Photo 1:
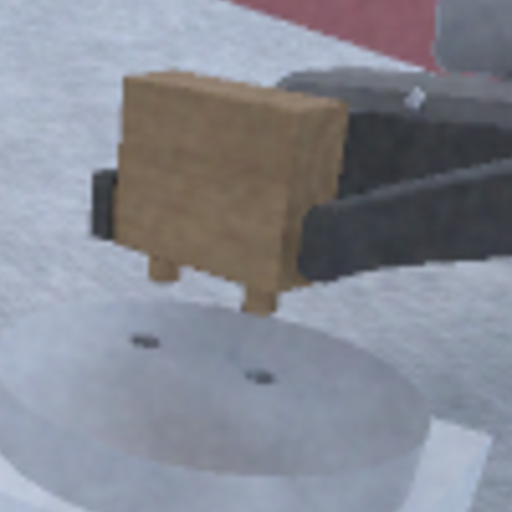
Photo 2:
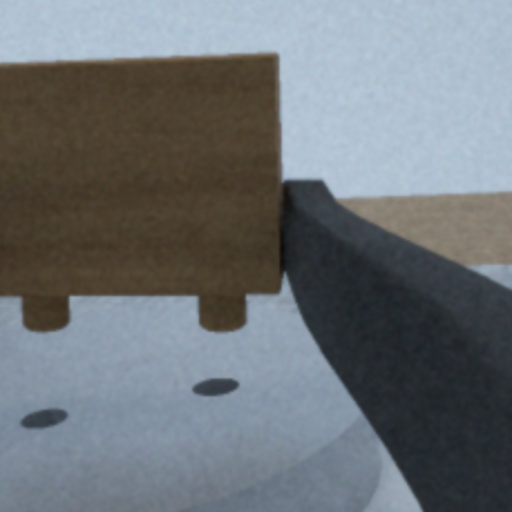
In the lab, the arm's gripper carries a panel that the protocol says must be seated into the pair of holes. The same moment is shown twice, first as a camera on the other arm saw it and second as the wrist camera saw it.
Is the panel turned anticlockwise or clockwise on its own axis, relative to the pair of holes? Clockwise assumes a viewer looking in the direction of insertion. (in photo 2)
clockwise
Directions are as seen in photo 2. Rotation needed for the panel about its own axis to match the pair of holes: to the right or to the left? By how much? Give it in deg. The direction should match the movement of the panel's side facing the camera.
18° right
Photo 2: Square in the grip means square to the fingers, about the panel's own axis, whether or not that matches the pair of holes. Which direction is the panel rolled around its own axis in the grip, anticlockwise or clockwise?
clockwise
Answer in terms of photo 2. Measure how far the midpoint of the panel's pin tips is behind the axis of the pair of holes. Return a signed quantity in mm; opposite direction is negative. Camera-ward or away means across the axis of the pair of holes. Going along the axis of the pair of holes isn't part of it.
-2.2
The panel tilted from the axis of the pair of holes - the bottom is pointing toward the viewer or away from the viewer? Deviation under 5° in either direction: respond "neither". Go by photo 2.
neither
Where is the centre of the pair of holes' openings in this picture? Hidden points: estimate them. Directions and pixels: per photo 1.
(202, 358)
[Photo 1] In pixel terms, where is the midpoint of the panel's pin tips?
(210, 295)
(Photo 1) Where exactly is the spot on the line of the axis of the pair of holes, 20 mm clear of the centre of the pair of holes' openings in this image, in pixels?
(219, 267)
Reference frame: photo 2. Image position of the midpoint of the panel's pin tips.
(133, 326)
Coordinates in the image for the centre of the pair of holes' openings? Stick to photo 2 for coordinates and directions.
(131, 402)
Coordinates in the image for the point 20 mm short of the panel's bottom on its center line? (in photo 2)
(127, 198)
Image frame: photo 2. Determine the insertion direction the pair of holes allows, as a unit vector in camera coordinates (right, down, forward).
[0.12, 0.97, 0.20]
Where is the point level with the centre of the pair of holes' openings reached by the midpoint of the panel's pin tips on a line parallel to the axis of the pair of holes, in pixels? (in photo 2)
(144, 405)
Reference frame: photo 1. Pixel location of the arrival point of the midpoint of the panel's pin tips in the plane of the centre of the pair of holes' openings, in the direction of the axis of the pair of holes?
(199, 353)
